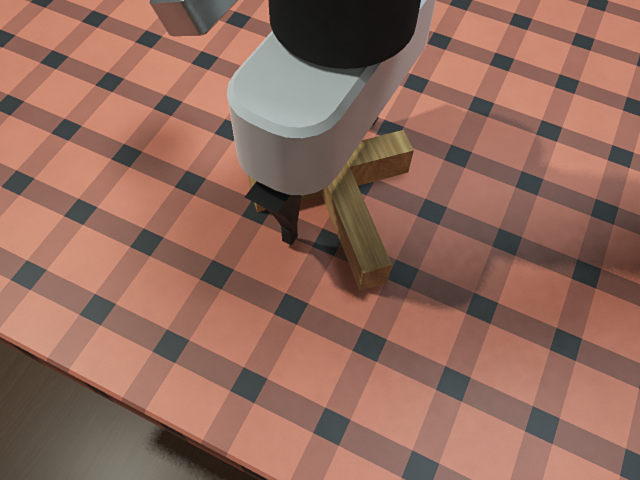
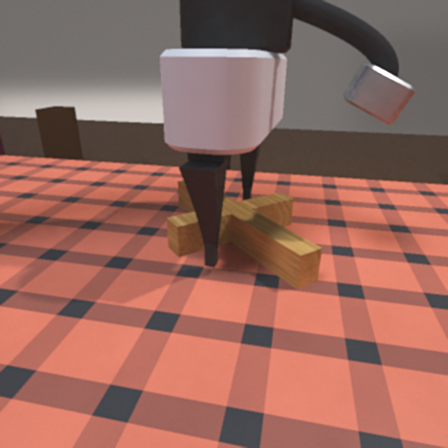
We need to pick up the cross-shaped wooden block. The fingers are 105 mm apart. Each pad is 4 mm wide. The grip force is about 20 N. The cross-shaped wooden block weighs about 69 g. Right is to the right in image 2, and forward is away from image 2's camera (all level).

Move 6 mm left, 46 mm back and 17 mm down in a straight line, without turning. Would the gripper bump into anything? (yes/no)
yes
